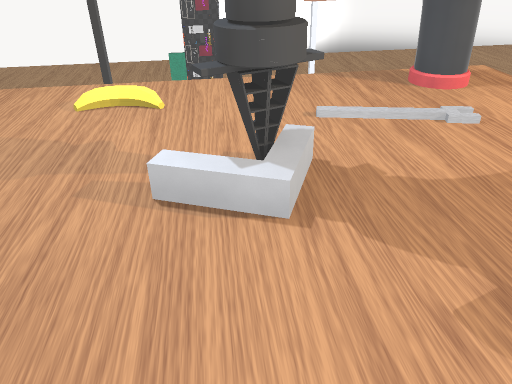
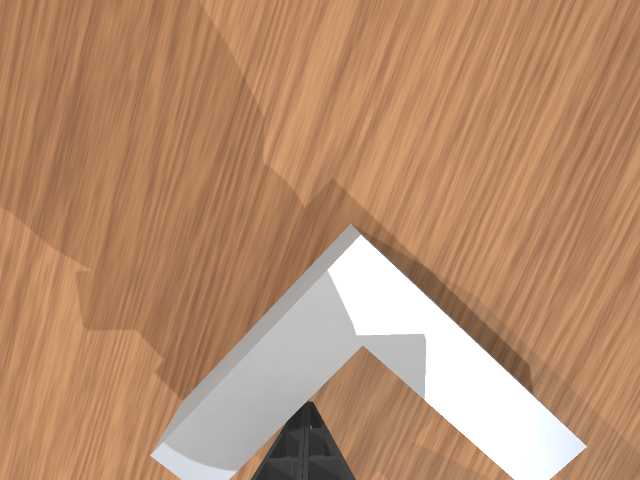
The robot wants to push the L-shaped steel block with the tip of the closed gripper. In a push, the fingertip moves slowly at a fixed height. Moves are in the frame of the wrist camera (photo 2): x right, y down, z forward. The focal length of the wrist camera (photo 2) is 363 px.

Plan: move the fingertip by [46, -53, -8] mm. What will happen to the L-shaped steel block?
It slides along with almost no turn.
